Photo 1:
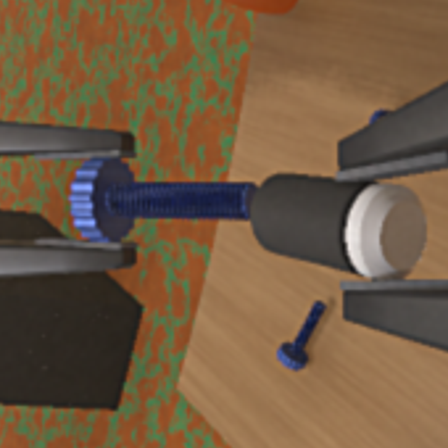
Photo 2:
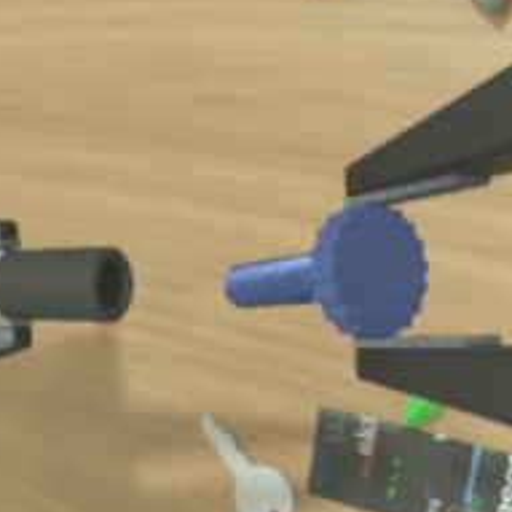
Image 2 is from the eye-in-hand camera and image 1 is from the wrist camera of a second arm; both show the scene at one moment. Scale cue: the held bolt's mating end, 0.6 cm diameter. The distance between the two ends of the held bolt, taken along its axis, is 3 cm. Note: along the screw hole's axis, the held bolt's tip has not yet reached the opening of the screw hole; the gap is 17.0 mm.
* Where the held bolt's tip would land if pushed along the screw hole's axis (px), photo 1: (319, 212)

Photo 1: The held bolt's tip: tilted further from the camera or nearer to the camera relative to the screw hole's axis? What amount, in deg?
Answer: Further, 29°

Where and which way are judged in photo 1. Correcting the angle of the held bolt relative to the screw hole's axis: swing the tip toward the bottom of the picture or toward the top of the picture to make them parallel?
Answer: Down
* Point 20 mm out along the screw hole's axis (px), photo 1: (207, 200)
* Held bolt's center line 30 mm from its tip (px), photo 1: (97, 199)
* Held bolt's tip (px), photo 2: (240, 286)
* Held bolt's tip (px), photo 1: (253, 201)

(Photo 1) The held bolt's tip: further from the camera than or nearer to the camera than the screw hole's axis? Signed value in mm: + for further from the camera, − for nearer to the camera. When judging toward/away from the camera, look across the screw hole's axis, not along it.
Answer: 6.4
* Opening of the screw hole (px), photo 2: (114, 284)
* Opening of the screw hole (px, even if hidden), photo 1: (281, 213)
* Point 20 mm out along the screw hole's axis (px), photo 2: (237, 285)
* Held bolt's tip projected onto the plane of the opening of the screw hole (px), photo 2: (139, 285)

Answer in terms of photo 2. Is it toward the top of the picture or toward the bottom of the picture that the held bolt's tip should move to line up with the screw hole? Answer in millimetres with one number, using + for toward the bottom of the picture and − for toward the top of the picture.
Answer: -0.2

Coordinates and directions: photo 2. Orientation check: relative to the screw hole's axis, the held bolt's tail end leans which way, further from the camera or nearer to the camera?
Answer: Nearer

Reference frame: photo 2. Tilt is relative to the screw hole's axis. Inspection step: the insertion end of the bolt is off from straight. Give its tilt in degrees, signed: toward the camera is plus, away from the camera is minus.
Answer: -30°
